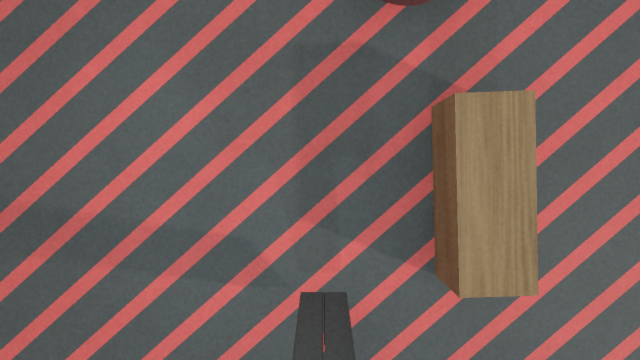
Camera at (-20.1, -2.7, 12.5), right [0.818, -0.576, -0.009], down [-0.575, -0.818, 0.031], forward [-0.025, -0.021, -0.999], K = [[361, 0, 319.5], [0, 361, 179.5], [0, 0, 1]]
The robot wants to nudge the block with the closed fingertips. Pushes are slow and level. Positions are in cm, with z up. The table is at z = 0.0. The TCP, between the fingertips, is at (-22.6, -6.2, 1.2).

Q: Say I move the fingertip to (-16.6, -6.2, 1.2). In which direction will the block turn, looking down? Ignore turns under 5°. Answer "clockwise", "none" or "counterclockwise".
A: counterclockwise
